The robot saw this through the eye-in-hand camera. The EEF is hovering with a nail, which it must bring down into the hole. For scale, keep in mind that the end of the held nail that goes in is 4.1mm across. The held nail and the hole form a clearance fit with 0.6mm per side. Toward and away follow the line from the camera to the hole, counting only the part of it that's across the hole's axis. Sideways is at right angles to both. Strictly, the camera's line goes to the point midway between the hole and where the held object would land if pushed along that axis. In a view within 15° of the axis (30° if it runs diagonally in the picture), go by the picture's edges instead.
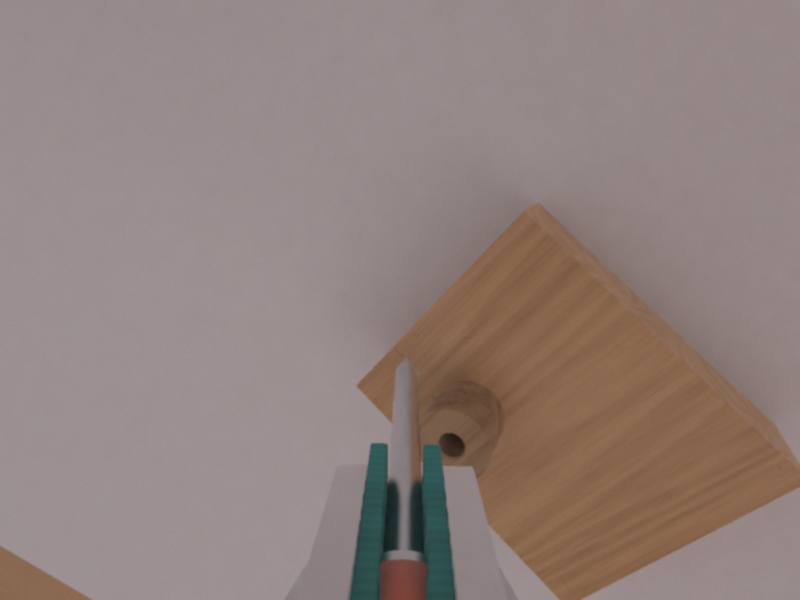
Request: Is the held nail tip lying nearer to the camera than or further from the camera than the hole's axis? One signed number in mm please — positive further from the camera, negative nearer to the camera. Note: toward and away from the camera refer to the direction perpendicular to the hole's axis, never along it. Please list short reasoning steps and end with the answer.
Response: Tip at x=407, y=359, hole at x=451, y=446
Gap along the axis ≈ 0.3 mm
Pushed straight in, it lands at x=407, y=358
Its miss has a component of 41.4 px nearer to the camera
Scale that way ≈ 4.46 px/mm
Offset = 41.4 / 4.46 = 9.3 mm
Answer: -9.3
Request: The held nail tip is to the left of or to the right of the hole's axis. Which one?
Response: Left
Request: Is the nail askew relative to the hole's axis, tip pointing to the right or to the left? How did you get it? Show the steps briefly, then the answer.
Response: Tip at x=407, y=359
30 mm back along its center line: x=405, y=455
If it were straight, that would be at x=323, y=439
The difference has a component of 75.1 px to the right
At about 7.62 px/mm, that's 75.1 / 7.62 = 9.9 mm
Its rear end leans asin(9.9 / 30) = 19° that way, so its tip points to the left
Answer: Left
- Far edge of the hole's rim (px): x=443, y=454
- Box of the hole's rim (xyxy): [438, 433, 464, 458]
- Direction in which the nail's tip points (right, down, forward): [0.02, -0.30, 0.96]
